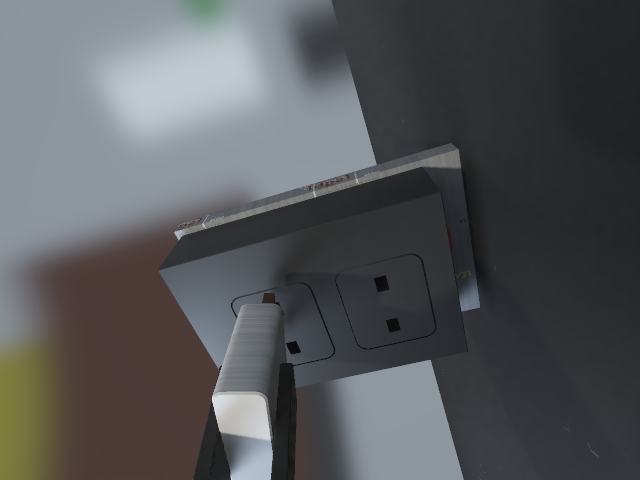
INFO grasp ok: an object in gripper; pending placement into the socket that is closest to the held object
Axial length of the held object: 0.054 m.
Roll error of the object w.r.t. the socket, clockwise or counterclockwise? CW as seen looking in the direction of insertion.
clockwise
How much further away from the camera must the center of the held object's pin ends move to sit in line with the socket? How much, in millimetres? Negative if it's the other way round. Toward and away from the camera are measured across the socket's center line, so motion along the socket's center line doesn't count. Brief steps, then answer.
Tip at (272, 320), socket at (284, 329)
Gap along the axis ≈ 2.9 mm
Pushed straight in, it lands at (273, 315)
Its miss has a component of 11.8 px toward the camera
Scale that way ≈ 1.84 px/mm
Offset = 11.8 / 1.84 = 6.4 mm
Answer: 6.4
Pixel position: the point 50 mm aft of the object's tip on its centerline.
(250, 434)
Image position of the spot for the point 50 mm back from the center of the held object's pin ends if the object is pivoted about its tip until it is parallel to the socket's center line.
(251, 434)
